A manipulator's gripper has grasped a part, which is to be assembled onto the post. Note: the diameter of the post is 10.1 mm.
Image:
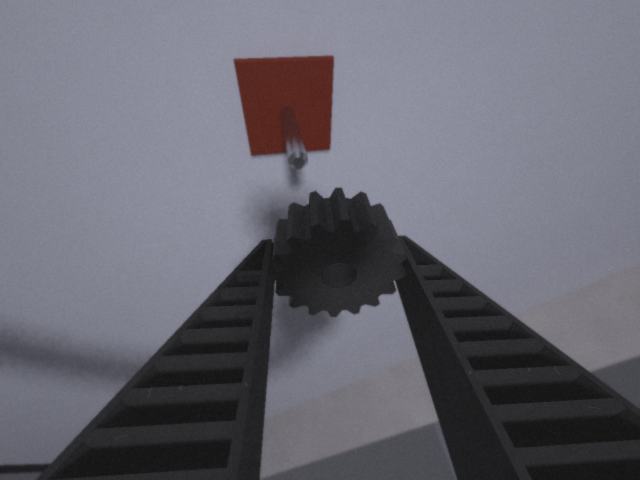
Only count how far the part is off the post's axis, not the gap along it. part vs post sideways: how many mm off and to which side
5.7 mm, right

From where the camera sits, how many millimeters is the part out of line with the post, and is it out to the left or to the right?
5.7 mm, to the right

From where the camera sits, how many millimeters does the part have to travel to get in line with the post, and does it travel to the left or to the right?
5.7 mm, to the left

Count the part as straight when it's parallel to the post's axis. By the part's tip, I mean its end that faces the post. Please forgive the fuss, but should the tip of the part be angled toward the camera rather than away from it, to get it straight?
Yes

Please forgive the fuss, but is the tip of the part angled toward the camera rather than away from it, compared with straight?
No

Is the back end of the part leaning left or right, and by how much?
Left, 5°
